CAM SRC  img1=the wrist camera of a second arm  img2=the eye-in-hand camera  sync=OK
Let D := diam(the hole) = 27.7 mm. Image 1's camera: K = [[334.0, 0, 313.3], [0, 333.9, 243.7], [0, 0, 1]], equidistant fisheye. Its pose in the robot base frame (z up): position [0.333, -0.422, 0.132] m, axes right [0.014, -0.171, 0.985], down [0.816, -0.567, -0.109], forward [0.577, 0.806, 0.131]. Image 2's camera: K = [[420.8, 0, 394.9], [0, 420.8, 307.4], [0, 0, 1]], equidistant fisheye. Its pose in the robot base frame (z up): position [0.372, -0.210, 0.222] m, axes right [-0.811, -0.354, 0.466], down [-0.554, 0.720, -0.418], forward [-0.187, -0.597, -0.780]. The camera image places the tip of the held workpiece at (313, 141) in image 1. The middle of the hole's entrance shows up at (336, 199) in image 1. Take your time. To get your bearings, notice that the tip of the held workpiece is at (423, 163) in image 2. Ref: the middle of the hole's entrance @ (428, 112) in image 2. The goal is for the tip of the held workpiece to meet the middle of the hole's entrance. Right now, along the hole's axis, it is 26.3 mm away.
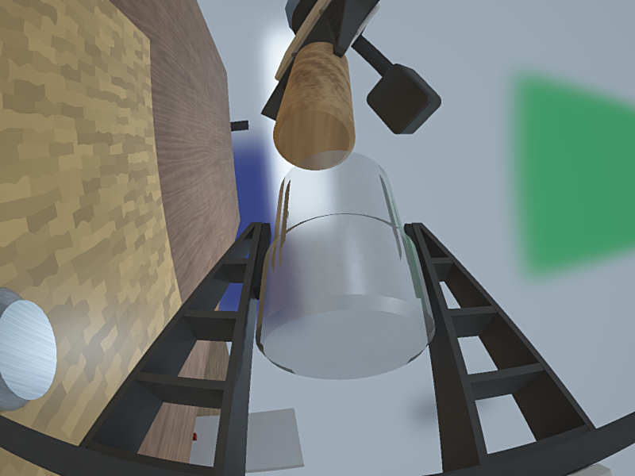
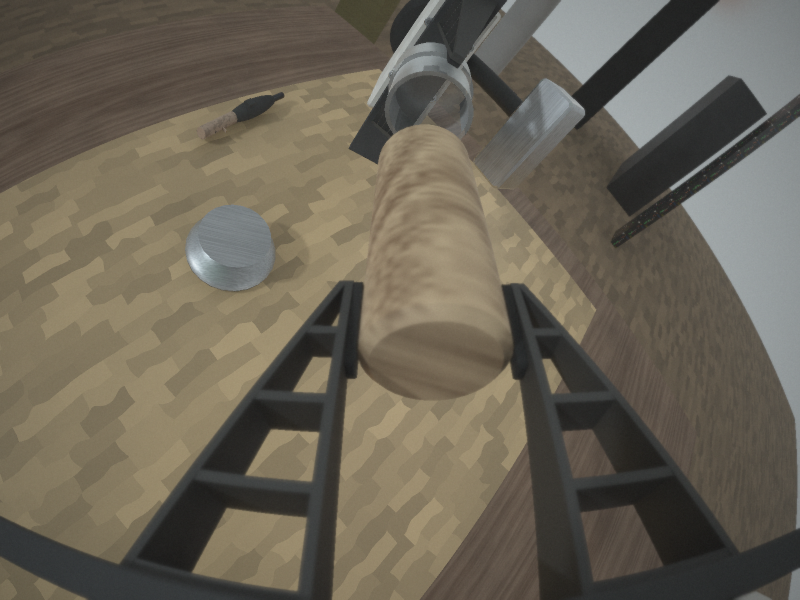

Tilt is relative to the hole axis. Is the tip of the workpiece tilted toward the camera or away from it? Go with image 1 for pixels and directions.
away
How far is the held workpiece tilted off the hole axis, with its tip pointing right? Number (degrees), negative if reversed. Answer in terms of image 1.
-3
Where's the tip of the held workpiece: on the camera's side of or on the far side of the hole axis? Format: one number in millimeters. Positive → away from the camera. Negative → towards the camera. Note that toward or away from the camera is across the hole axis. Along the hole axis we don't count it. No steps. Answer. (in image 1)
-3.4
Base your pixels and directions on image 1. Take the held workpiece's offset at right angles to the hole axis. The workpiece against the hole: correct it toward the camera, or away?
away
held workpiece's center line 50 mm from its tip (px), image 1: (319, 83)
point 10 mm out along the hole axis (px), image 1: (334, 177)
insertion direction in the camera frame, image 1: [0.00, 0.73, -0.68]
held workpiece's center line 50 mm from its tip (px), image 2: (431, 272)
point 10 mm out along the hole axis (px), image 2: (428, 122)
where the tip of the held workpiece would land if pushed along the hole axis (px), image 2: (426, 129)
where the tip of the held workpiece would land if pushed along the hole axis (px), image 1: (313, 190)
